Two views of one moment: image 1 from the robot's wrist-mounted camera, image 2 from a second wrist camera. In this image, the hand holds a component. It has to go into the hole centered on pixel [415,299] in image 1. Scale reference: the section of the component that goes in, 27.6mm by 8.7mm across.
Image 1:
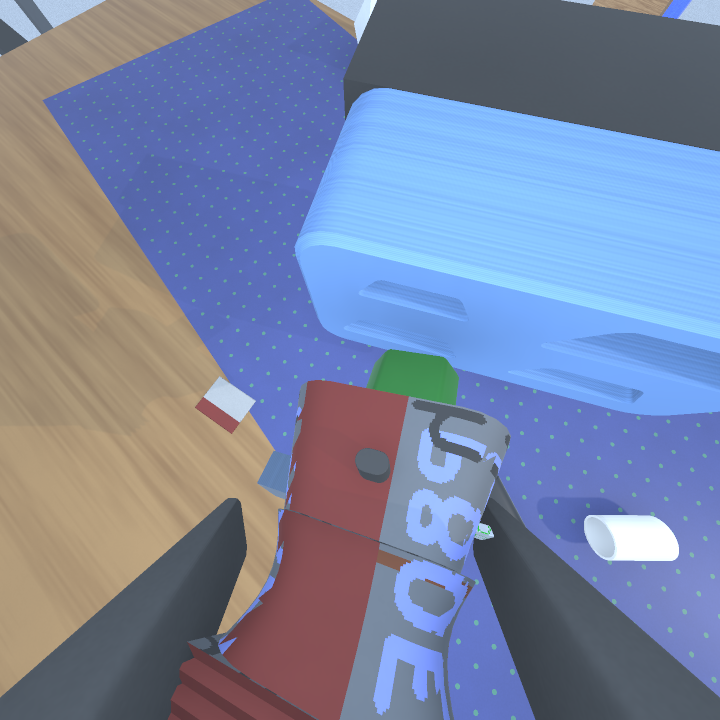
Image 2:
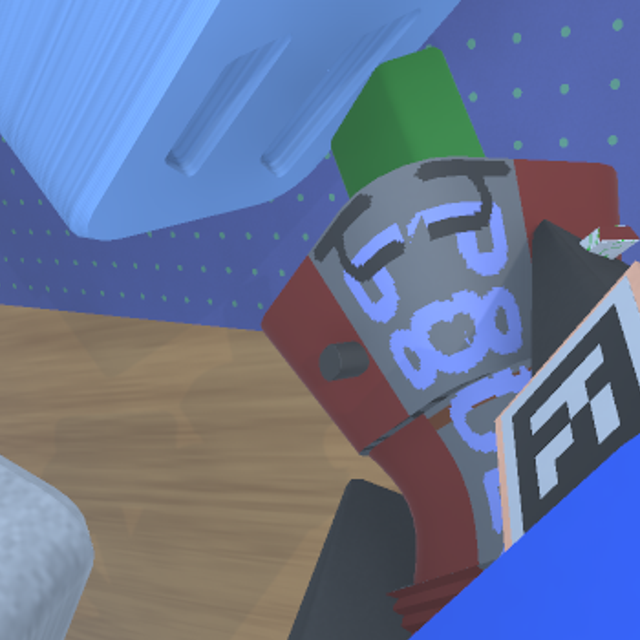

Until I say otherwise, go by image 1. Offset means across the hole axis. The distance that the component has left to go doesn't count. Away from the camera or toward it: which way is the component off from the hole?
away

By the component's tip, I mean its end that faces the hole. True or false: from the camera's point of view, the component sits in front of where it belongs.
False

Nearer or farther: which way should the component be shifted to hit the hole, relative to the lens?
Nearer

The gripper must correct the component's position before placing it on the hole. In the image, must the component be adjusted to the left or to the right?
To the left

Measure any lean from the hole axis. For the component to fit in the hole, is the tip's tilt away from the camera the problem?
Yes

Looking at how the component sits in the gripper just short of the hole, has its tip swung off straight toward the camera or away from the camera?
Its tip has swung 21° away from the camera.

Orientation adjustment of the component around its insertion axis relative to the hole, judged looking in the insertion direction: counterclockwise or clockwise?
clockwise

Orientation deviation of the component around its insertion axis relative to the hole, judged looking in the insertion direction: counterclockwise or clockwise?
counterclockwise

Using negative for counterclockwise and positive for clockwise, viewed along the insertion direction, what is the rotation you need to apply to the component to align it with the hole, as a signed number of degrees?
+14°
